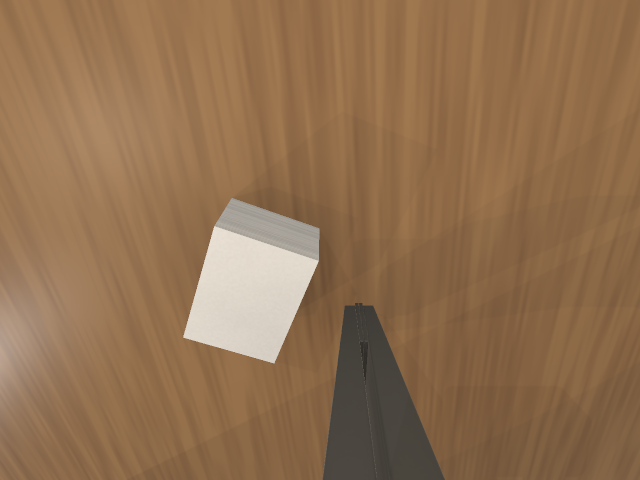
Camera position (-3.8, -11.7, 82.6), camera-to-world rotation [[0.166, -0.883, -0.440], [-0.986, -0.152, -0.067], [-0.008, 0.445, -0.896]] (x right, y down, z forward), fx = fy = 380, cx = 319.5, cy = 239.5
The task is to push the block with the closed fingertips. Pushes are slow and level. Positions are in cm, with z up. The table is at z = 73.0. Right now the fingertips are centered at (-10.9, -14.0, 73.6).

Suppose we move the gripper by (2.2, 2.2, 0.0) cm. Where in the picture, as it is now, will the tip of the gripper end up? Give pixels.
(295, 251)

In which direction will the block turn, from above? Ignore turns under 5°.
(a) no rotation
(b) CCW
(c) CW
b

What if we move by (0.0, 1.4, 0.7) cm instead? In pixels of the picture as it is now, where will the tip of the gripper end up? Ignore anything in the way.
(309, 335)

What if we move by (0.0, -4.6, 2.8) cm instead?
(553, 427)

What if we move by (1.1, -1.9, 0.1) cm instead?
(432, 308)

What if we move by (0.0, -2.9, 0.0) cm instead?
(450, 338)
